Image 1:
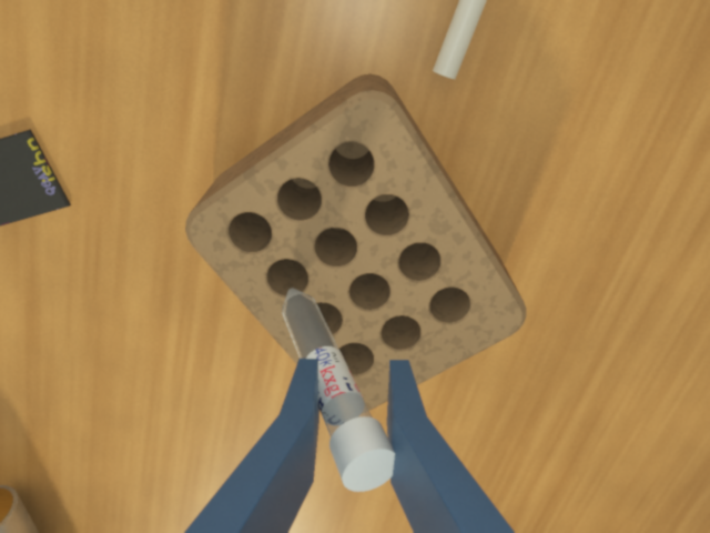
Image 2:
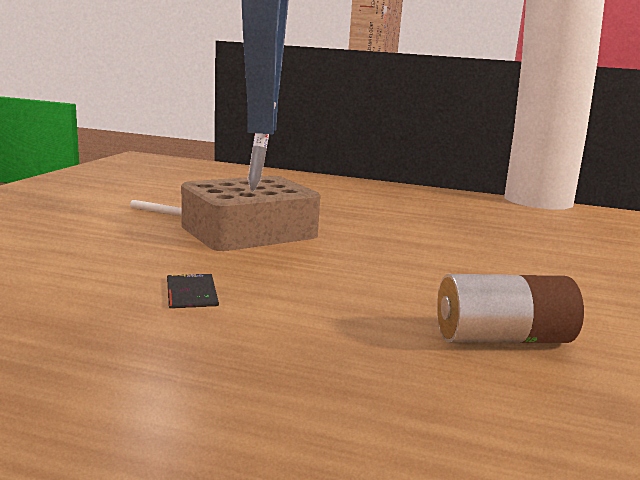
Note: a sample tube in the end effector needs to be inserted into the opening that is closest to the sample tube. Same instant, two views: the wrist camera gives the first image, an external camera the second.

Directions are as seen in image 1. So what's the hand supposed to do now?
Swing the sample tube's rear end 20° to the left, pivoting on its tip. Move the sample tube 2 mm to the left and 3 mm nearer to the camera. Then guide it straight in.
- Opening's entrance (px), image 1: [287, 278]
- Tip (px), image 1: [291, 291]
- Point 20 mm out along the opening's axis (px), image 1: [278, 315]
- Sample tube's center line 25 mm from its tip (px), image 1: [316, 346]
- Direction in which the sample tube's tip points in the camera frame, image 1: [-0.33, -0.50, 0.80]
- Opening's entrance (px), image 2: [247, 194]
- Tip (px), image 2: [252, 191]
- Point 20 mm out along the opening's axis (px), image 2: [248, 165]
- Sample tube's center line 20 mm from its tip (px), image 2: [257, 163]
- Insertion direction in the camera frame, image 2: [-0.06, 0.95, 0.31]
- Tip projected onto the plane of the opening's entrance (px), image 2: [252, 194]
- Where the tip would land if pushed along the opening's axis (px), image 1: [292, 288]
